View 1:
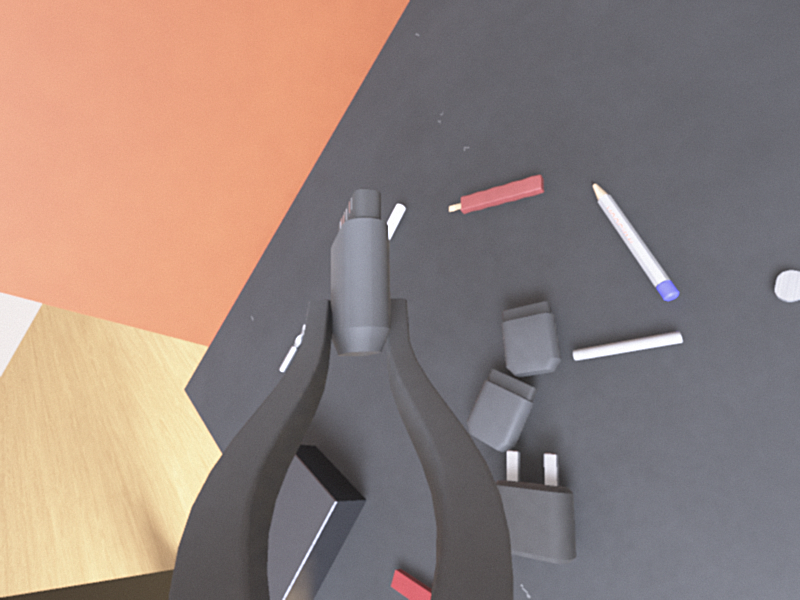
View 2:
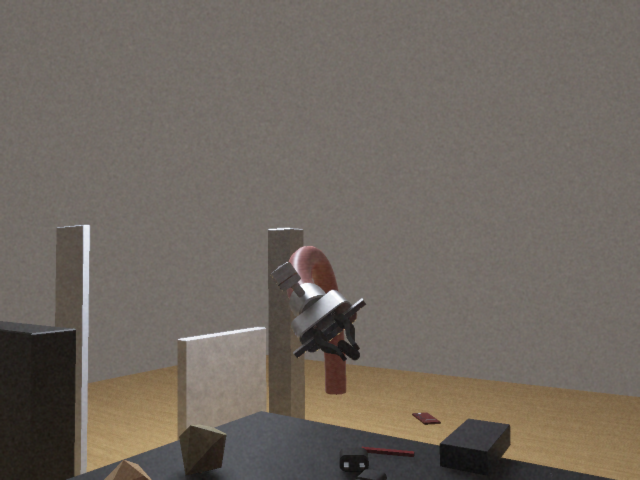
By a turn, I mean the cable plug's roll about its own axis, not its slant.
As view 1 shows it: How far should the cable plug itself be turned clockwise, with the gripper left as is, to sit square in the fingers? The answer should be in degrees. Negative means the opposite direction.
-15
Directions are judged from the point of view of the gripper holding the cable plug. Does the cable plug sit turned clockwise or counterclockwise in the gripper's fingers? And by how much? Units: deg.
15° clockwise
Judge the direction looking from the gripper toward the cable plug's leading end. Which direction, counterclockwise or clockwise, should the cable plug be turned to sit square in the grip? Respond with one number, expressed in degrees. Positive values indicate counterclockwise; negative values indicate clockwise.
+15
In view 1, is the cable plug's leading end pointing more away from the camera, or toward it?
Away
